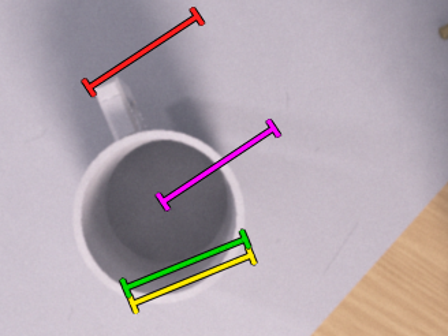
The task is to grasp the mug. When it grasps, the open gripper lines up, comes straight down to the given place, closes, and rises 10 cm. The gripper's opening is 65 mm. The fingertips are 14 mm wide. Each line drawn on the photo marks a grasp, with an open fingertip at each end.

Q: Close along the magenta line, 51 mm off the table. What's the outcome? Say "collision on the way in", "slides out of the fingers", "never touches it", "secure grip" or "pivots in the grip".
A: secure grip
